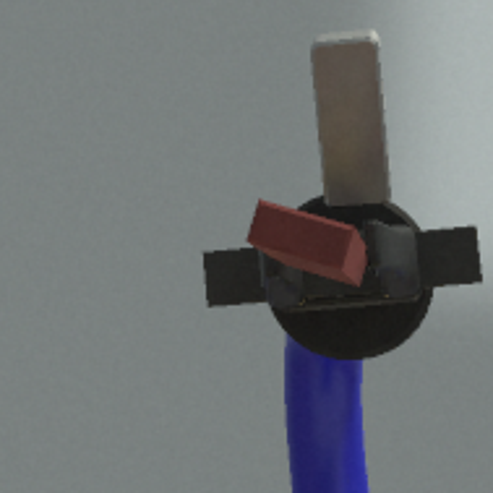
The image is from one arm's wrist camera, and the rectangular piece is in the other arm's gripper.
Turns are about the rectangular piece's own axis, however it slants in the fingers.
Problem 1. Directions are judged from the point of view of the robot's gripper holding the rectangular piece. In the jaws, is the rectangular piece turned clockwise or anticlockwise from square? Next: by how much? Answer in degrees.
22° anticlockwise
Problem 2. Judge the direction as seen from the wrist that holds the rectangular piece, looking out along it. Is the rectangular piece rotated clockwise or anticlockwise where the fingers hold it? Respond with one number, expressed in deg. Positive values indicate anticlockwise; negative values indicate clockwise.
22
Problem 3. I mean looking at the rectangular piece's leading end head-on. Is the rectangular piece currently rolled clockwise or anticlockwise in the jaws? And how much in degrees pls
22° clockwise
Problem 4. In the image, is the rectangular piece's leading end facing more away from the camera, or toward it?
Toward
